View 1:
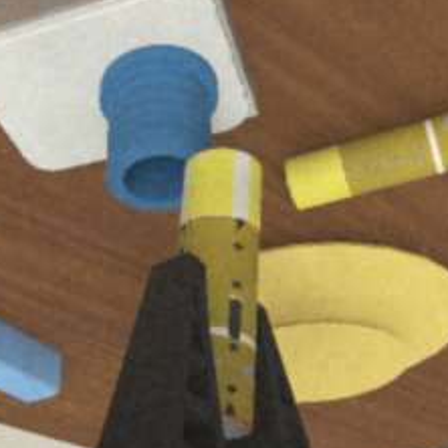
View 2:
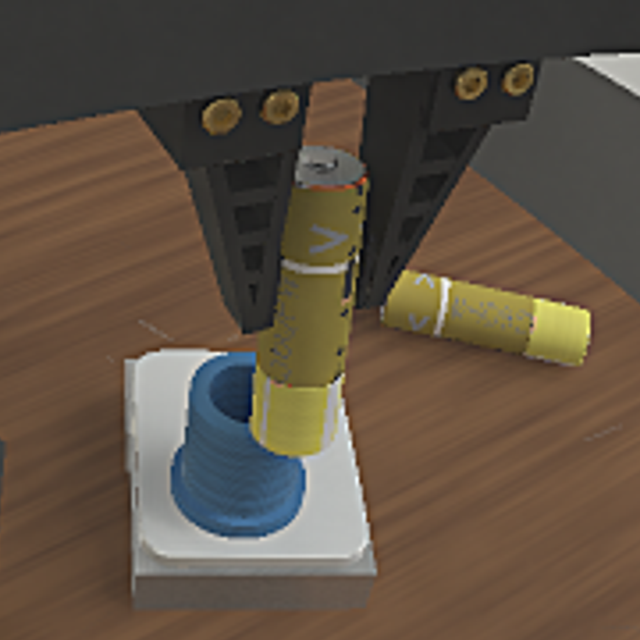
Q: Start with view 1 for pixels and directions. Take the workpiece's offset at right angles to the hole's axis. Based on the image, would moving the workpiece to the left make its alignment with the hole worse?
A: No
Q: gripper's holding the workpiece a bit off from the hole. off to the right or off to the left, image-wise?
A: to the right
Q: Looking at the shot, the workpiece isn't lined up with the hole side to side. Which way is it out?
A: Right
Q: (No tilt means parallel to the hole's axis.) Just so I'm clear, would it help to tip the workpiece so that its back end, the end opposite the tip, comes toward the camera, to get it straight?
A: Yes
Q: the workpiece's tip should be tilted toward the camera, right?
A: no
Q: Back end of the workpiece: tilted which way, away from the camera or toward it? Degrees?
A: Away from the camera, 3°
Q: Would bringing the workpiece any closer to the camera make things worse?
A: Yes
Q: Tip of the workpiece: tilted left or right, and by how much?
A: Right by 7°
